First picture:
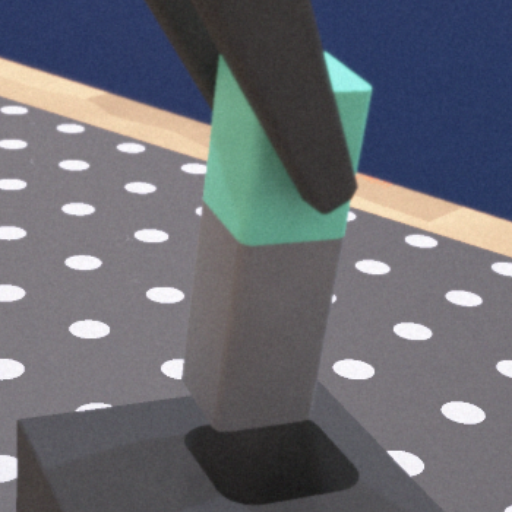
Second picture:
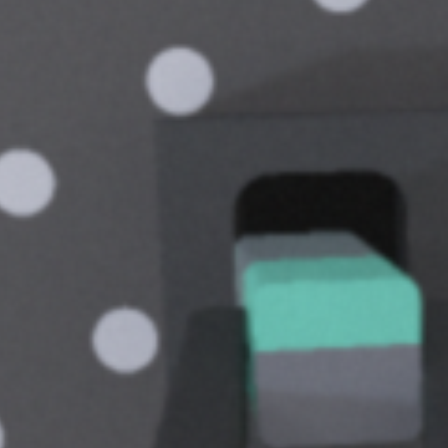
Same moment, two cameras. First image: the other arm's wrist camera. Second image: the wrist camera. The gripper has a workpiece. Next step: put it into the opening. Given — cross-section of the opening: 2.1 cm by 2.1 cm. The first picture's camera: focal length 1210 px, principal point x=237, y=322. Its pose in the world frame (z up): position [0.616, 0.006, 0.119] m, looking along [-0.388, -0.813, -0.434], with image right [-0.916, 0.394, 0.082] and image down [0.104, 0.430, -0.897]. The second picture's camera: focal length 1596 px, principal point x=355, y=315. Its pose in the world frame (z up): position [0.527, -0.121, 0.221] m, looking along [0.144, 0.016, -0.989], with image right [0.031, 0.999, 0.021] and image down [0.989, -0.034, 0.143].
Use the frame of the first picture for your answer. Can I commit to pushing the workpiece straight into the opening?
Not yet. Tilt the workpiece's tail end 3° left and 4° to the far side, pivoting on its tip. Move the workpiece 4 mm right. Then push it straight in.
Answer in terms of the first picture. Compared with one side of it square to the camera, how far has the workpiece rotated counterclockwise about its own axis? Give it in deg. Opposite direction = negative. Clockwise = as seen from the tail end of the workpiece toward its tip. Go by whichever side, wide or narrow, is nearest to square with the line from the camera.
28
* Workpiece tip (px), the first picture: x=245, y=396
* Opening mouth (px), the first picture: x=270, y=456
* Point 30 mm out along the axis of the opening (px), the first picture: x=292, y=260
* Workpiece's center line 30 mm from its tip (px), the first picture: x=275, y=199
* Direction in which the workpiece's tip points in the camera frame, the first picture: [-0.12, 0.86, 0.50]
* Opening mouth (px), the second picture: x=321, y=258
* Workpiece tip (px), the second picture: x=298, y=296
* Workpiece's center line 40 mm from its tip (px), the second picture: x=331, y=350
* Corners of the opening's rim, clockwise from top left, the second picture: x=231, y=174, x=405, y=168, x=410, y=340, x=238, y=346
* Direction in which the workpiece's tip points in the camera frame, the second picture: [-0.11, -0.13, 0.98]
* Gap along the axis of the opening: 9 mm
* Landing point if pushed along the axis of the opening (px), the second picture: x=299, y=287
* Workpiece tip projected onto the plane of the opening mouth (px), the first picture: x=240, y=450
